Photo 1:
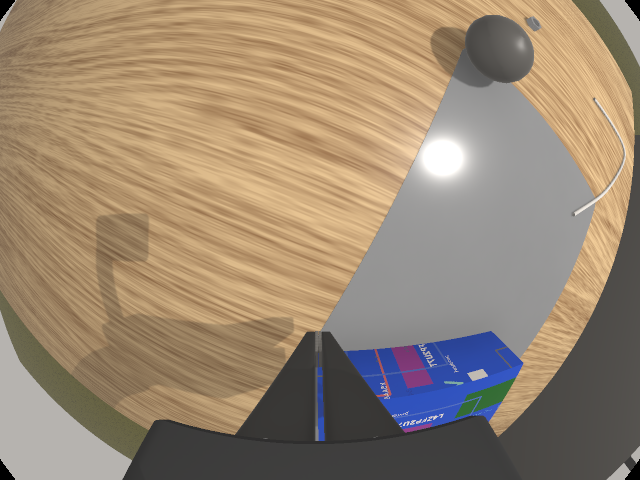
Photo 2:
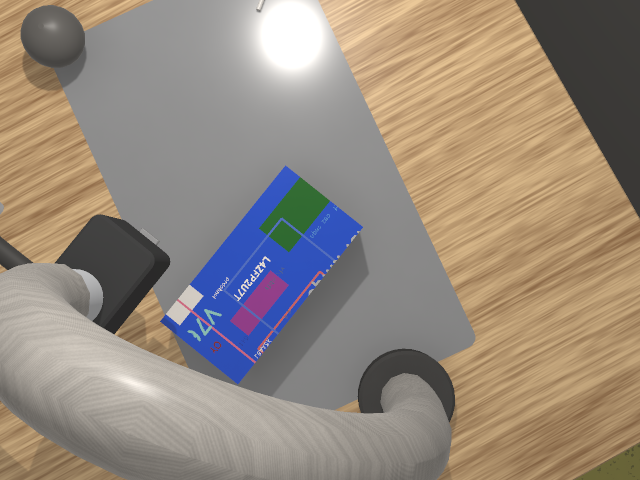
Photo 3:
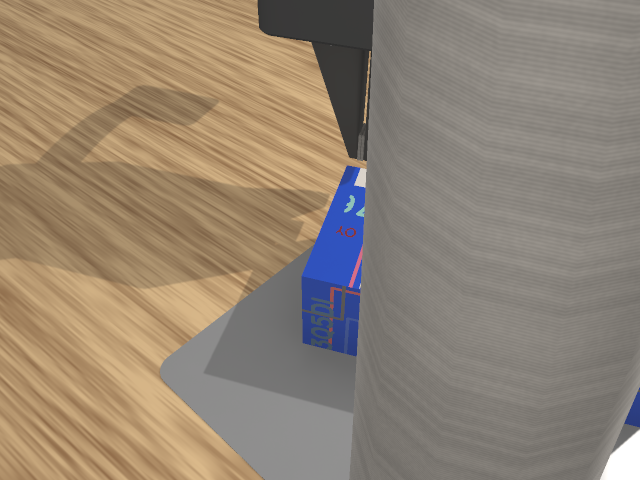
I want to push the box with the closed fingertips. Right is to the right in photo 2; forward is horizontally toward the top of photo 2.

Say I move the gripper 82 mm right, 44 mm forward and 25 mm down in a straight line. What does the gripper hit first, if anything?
The box
